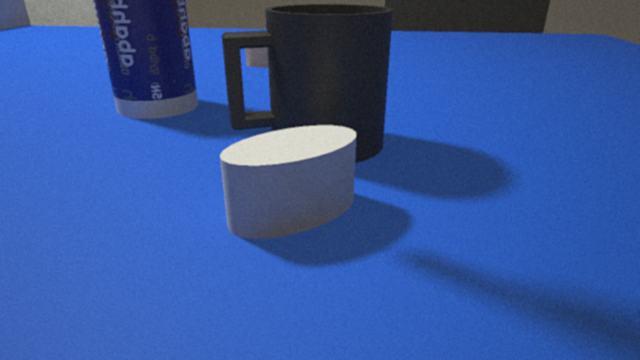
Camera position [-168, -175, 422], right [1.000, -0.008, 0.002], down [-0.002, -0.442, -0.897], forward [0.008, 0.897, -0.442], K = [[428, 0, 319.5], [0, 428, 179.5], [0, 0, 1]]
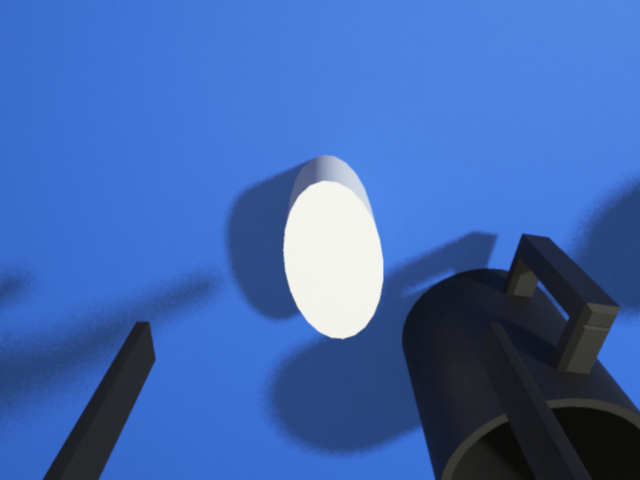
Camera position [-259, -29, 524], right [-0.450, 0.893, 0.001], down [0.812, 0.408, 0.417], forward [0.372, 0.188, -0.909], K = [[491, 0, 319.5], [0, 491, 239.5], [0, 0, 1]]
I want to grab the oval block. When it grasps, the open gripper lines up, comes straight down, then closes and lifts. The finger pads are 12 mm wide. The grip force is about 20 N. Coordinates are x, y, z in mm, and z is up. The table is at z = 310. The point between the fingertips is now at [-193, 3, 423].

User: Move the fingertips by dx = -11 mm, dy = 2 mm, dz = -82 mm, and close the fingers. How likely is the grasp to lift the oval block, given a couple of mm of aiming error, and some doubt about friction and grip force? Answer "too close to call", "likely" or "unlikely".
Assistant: too close to call
